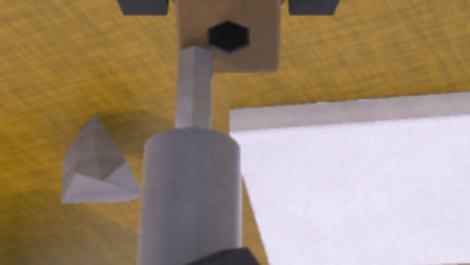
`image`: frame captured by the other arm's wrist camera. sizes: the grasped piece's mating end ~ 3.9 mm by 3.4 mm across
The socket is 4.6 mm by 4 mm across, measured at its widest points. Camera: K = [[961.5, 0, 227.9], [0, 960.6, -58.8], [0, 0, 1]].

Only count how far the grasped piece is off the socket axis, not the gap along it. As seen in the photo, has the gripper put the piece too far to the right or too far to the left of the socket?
It has put it too far to the left.
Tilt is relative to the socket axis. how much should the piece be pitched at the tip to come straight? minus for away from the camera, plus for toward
-13°
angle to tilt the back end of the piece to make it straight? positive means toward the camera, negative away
+13°
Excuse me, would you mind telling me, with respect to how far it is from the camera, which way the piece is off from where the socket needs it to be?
Too far from the camera
